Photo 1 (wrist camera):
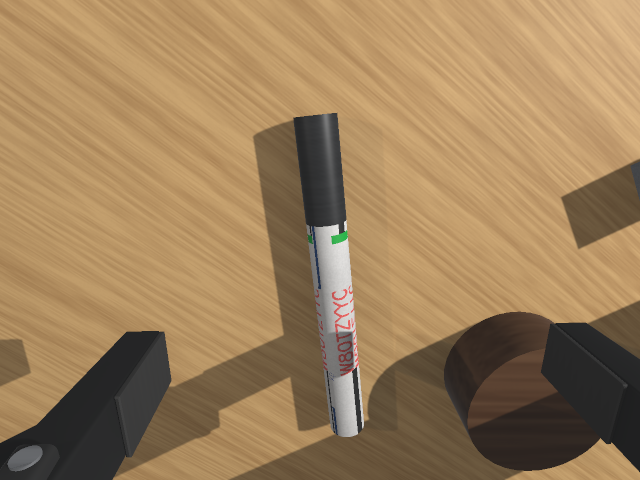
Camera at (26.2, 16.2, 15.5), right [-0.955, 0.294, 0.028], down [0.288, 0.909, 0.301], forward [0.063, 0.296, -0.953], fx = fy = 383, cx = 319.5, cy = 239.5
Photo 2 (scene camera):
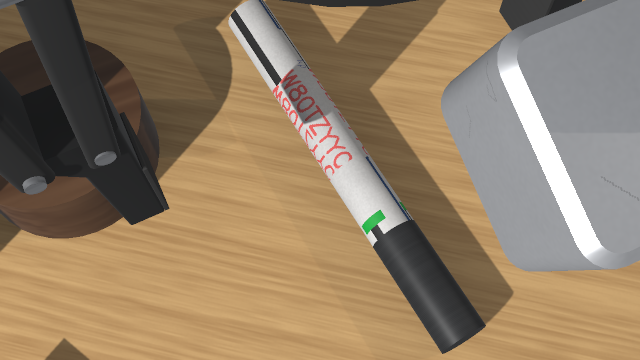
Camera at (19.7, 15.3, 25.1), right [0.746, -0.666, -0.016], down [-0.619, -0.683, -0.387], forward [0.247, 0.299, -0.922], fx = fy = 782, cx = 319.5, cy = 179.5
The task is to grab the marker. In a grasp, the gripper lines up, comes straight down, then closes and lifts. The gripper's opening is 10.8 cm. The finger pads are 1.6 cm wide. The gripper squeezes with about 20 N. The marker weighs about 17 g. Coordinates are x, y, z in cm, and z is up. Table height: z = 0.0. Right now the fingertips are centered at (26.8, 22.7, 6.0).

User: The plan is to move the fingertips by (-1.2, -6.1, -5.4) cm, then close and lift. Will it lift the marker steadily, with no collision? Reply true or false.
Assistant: true

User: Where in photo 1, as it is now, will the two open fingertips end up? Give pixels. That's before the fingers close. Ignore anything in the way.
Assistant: (182, 125) and (473, 123)

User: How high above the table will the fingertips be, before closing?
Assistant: 0.6 cm

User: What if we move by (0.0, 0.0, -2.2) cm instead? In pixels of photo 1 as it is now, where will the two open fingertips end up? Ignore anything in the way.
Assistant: (191, 317) and (506, 311)
